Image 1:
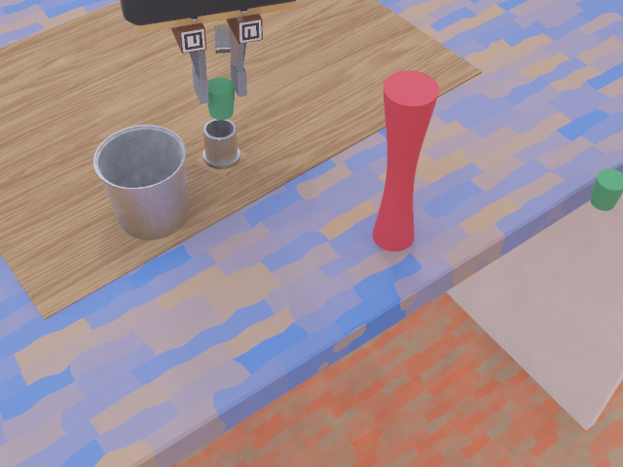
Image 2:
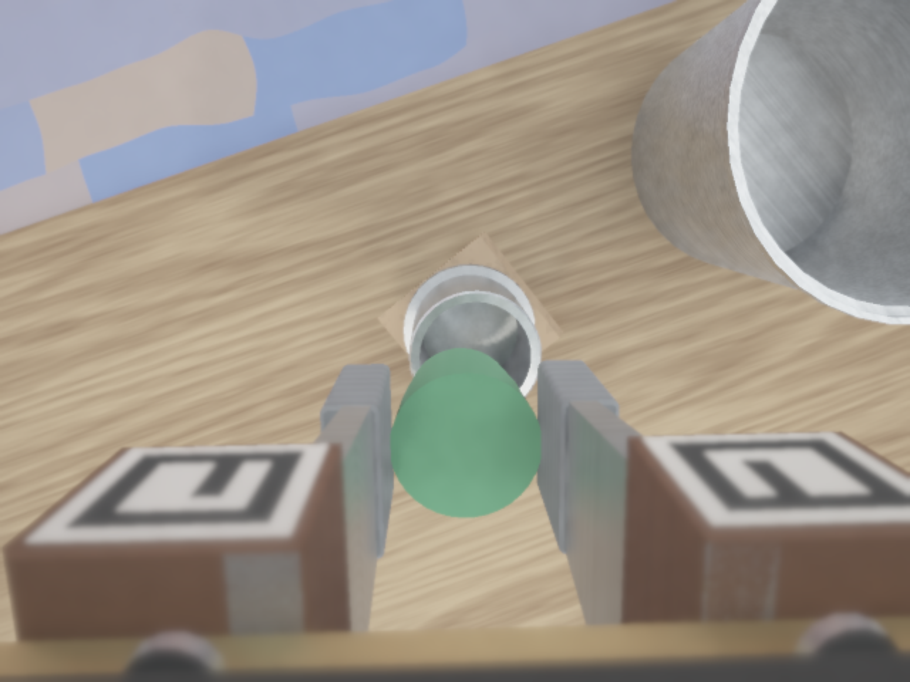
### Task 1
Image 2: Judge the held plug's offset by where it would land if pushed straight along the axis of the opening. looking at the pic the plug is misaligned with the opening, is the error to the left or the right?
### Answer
to the left
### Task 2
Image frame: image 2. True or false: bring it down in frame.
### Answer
False
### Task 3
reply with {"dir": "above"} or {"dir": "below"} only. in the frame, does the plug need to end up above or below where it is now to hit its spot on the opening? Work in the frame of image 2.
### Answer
{"dir": "above"}
